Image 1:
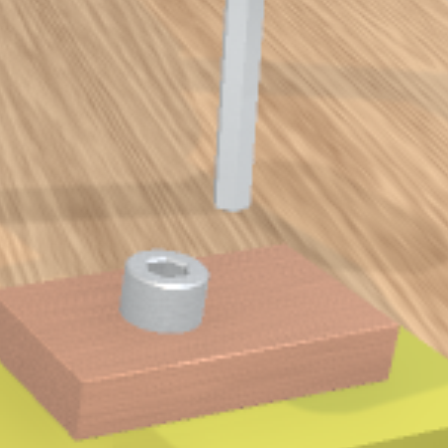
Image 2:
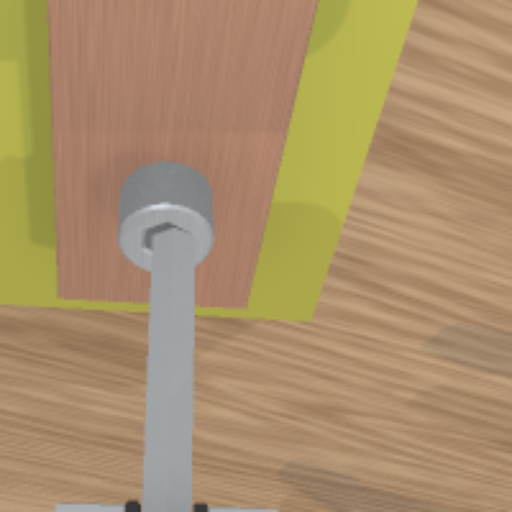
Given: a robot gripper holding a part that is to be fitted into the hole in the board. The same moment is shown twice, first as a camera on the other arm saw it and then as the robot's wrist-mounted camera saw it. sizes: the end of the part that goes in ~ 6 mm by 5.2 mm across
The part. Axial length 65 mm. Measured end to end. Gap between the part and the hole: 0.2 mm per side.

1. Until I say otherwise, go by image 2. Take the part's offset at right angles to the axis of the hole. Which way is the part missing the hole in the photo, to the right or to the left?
It's missing it to the right.
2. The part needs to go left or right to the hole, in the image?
Left
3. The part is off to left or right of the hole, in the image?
Right
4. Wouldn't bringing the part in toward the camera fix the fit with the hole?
No
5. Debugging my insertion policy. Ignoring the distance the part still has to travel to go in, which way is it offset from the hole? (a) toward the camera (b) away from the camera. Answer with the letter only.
a
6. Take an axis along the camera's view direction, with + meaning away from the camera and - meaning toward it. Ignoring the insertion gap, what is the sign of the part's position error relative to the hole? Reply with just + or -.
-
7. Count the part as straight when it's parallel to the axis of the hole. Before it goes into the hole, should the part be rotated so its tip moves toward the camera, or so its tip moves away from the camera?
It should be rotated so its tip moves away from the camera.
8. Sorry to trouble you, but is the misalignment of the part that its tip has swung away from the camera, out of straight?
No
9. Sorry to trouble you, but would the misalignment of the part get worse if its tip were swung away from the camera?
No
